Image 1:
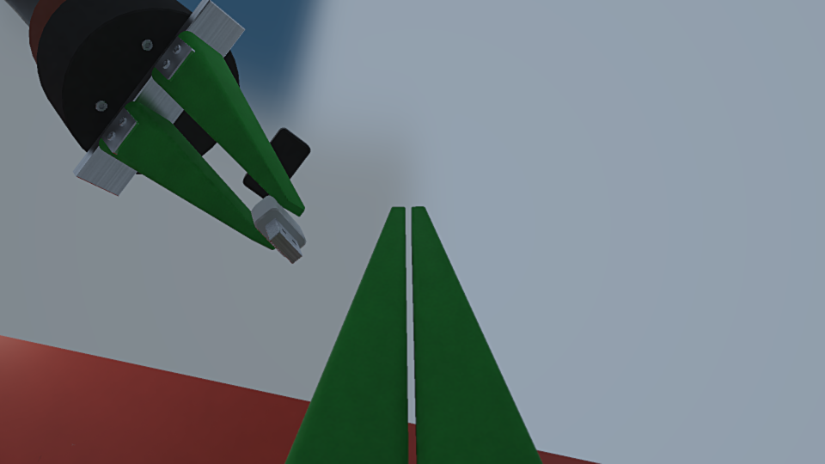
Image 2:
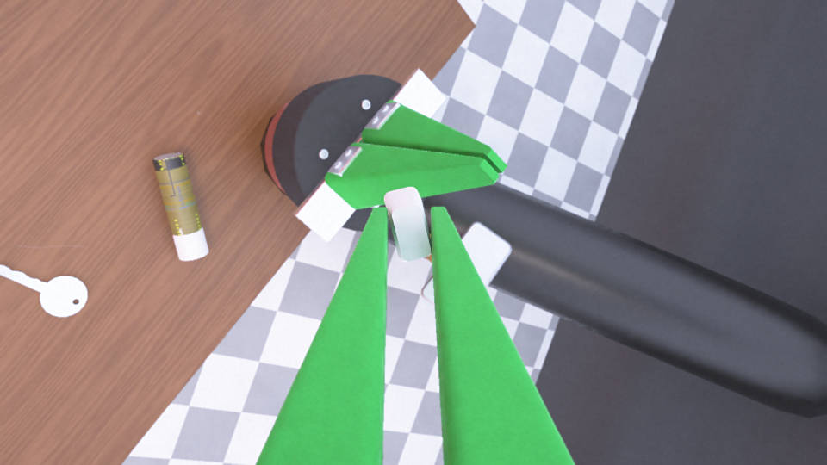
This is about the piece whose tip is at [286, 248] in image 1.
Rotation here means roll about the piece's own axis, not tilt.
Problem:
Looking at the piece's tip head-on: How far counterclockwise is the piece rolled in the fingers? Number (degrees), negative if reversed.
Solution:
-13
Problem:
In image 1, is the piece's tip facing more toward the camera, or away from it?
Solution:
toward
